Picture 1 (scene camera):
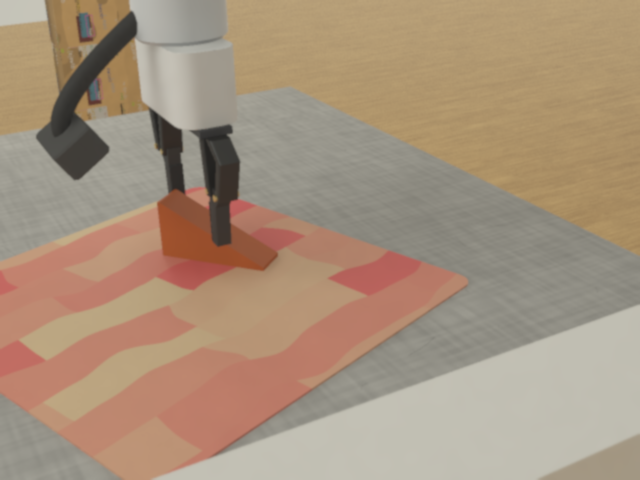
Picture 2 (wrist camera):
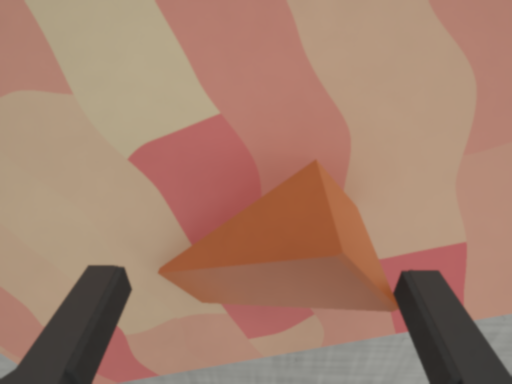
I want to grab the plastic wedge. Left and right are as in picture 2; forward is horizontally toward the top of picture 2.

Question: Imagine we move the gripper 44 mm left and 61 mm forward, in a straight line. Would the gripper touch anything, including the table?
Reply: Yes.
